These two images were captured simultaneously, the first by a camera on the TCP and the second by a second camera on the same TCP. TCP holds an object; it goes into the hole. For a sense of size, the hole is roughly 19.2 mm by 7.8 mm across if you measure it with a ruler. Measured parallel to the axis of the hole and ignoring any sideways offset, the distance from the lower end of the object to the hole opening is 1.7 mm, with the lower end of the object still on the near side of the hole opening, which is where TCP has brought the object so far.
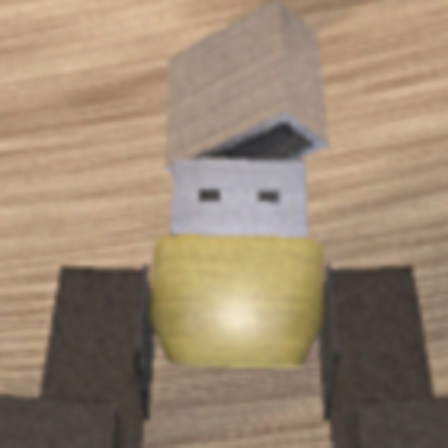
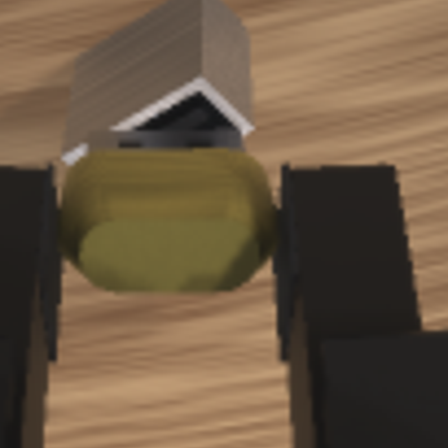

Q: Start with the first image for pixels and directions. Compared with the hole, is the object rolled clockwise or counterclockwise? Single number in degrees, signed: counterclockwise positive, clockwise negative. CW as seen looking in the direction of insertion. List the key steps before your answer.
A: Across its tip, its midline runs from [175, 164] to [304, 166]
Matched to the hole, that would run from [190, 175] to [293, 155]
So it's rolled about 38° clockwise
So: -38

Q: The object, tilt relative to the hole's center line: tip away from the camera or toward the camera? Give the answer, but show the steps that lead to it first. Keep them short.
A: If it were straight, the object would be seen about 55° from end-on
It's seen about 74° from end-on
Its back end leans 74 - 55 = 19° away from the camera, so its tip points toward the camera
So: toward

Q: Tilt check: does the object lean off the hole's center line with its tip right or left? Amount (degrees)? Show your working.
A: Tip at [240, 165]
20 mm back along its center line: [236, 301]
If it were straight, that would be at [244, 287]
The difference has a component of 8.1 px left
At about 7.44 px/mm, that's 8.1 / 7.44 = 1.1 mm
Its back end leans asin(1.1 / 20) = 3° that way, so its tip points right
So: right, 3°
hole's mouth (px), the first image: [246, 158]
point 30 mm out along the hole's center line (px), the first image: [254, 343]
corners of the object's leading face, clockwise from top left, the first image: [173, 157], [306, 159], [303, 173], [176, 170]
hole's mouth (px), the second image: [156, 144]
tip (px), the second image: [164, 156]
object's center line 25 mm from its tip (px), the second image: [168, 240]
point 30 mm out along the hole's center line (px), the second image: [147, 319]
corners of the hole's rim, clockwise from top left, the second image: [77, 159], [198, 89], [237, 127], [116, 194]
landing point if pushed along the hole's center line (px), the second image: [164, 147]
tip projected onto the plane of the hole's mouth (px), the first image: [239, 156]
